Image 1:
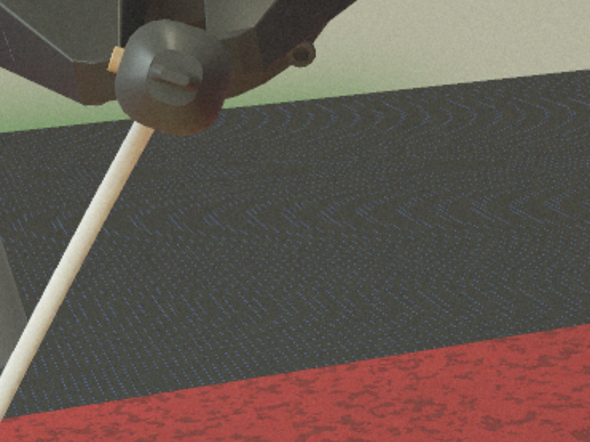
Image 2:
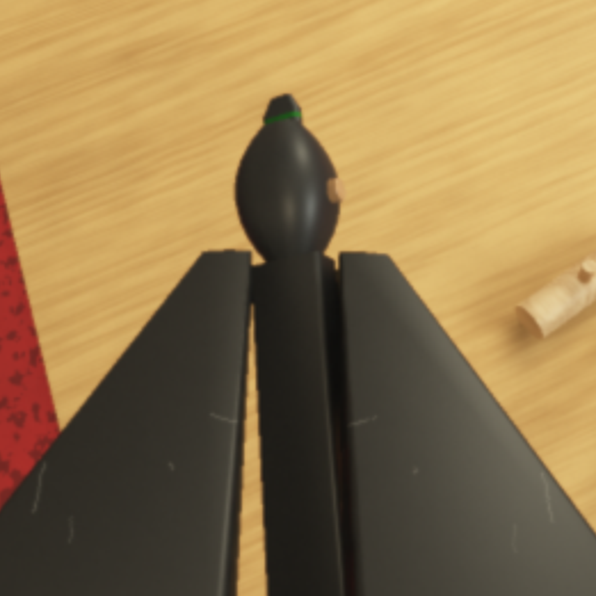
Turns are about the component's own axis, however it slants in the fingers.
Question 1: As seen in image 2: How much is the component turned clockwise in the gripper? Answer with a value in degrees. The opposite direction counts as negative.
-29
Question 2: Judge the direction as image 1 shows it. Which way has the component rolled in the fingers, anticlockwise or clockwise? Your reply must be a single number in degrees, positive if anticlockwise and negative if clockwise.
-29
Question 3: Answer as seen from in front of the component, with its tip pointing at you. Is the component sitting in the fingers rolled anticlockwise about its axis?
no
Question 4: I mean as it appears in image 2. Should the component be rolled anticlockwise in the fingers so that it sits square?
no
